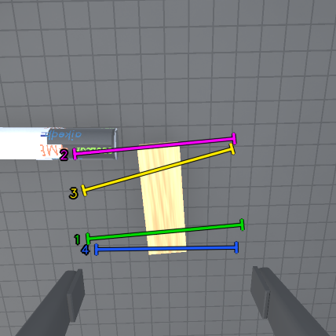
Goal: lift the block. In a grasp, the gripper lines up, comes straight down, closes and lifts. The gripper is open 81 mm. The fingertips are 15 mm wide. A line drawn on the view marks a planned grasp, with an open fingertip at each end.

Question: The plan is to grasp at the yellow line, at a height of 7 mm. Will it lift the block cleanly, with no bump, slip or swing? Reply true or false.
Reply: true
